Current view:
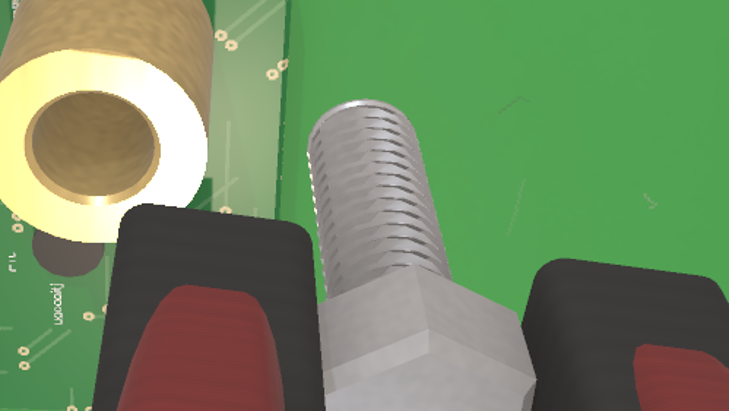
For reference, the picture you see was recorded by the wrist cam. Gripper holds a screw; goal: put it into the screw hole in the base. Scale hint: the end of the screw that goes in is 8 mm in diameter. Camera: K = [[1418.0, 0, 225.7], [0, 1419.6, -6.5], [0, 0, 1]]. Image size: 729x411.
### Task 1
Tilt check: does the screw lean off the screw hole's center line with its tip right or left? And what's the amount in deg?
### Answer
left, 2.9°
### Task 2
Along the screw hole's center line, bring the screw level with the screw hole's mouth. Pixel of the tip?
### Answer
[360, 139]
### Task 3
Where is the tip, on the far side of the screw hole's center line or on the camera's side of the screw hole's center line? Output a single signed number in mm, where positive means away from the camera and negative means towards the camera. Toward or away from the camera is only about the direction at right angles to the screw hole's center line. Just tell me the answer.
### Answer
-1.8
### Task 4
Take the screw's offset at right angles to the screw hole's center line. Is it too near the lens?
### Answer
Yes
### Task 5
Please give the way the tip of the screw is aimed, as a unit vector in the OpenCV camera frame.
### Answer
[-0.03, -0.49, 0.87]
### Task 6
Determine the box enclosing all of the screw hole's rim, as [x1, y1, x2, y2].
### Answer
[31, 96, 153, 200]
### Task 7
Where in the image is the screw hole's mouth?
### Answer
[92, 149]
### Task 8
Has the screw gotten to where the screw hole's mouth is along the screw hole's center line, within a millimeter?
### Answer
yes
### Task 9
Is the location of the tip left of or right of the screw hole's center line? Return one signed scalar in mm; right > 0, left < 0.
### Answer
19.3
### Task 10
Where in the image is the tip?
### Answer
[361, 142]
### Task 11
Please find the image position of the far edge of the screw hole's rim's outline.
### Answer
[92, 200]
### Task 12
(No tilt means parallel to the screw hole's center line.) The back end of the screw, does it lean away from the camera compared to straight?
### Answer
Yes
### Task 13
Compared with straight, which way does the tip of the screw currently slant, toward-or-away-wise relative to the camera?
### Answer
Toward the camera
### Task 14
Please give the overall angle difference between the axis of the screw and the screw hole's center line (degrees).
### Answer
4.0°
